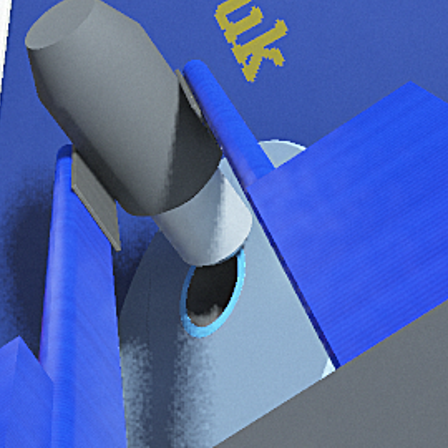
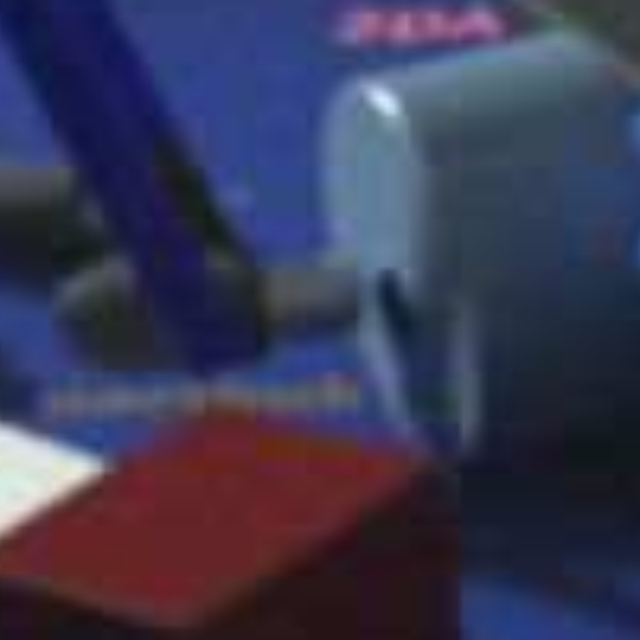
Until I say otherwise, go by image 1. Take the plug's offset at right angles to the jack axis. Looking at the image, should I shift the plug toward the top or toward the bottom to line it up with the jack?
Shift it toward the bottom of the image.
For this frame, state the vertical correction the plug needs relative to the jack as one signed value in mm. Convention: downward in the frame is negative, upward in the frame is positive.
-6 mm
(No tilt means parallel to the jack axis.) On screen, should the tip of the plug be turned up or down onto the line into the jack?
up
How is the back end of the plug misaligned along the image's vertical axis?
Tilted up
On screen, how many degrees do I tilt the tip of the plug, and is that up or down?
24°, up
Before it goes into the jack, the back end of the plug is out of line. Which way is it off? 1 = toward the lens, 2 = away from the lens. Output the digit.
1
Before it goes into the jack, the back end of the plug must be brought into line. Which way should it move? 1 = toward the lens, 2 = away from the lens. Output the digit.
2
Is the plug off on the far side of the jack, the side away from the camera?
No
